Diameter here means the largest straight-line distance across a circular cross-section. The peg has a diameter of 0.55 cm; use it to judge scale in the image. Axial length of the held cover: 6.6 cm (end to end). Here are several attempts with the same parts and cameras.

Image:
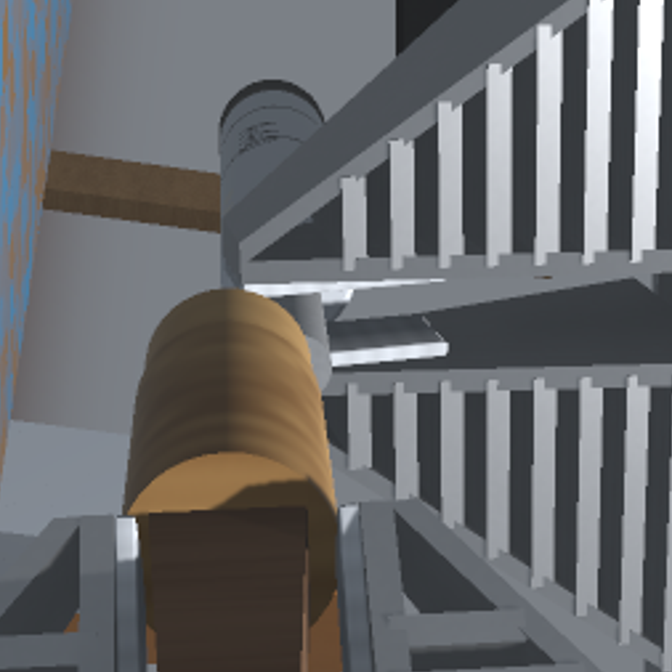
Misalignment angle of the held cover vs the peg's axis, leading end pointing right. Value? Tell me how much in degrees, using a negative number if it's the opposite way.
0
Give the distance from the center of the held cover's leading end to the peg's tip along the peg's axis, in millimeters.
0.2

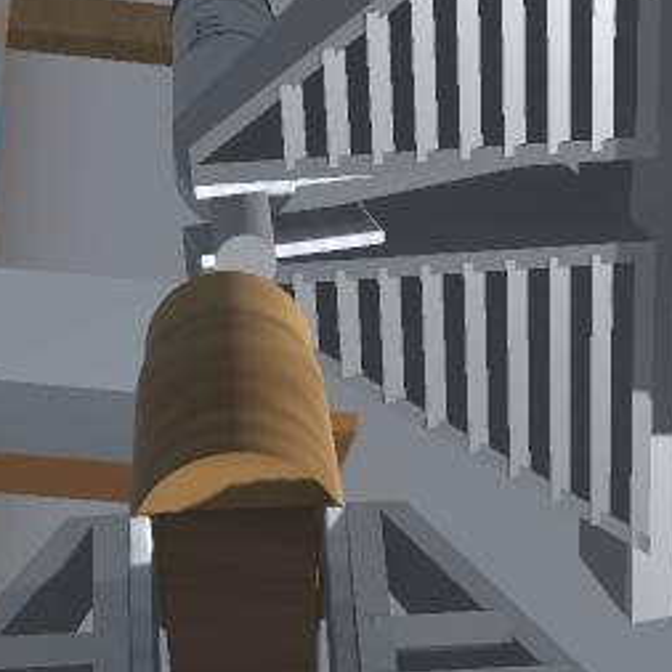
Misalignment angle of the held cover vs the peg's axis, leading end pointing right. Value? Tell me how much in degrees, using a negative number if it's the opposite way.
0
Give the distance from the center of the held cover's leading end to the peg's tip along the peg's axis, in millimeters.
19.7

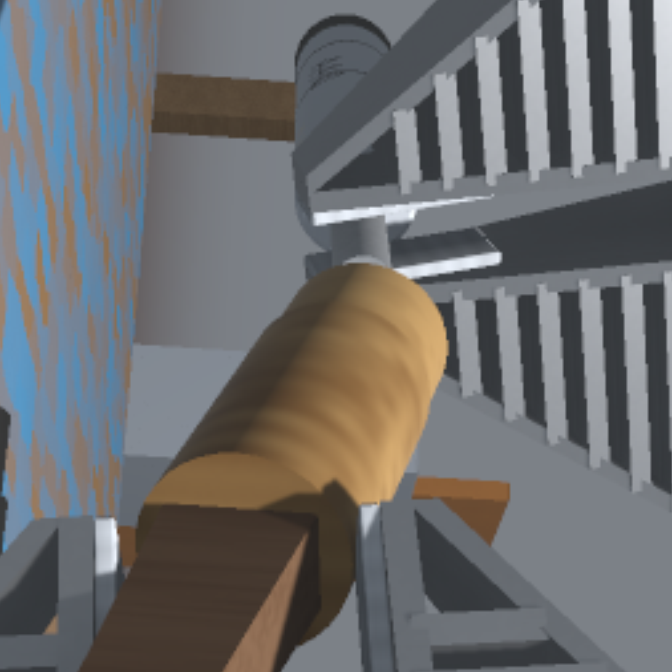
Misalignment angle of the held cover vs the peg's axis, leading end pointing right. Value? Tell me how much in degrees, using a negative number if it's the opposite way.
13
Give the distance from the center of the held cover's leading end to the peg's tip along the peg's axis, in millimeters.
24.1
